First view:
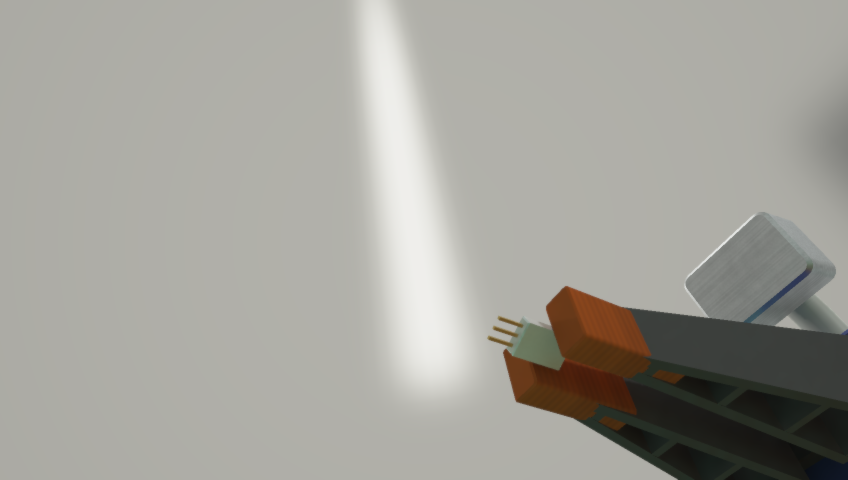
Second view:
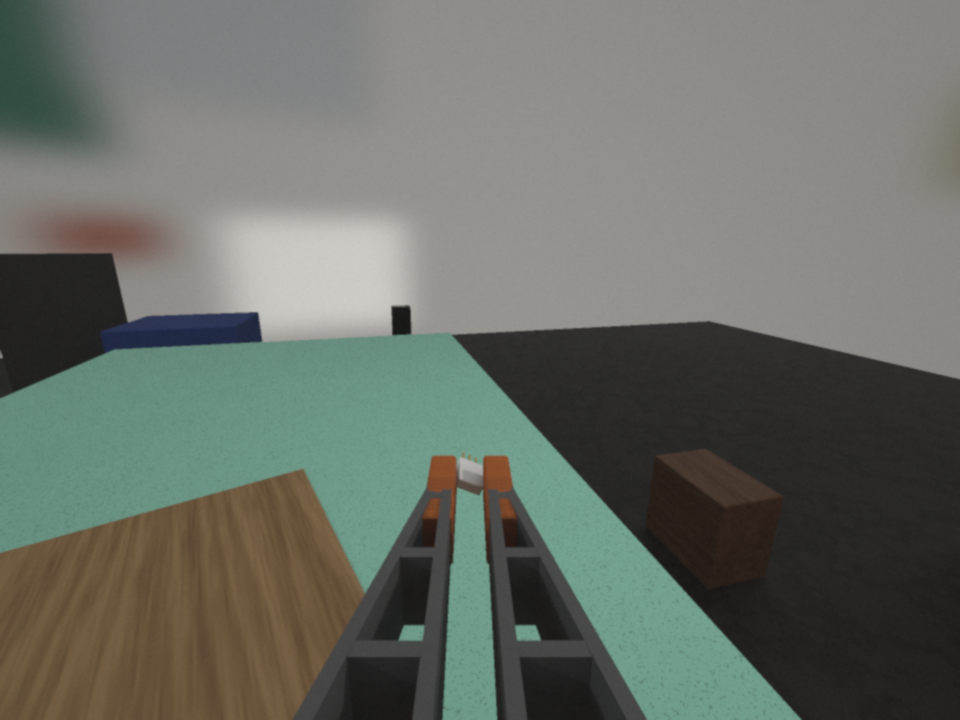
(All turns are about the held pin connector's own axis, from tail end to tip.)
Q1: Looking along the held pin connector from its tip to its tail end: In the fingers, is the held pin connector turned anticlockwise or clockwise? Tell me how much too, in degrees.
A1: anticlockwise, 23°
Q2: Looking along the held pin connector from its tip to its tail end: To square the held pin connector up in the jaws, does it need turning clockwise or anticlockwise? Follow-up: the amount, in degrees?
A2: clockwise, 23°
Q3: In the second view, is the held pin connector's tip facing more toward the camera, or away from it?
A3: away
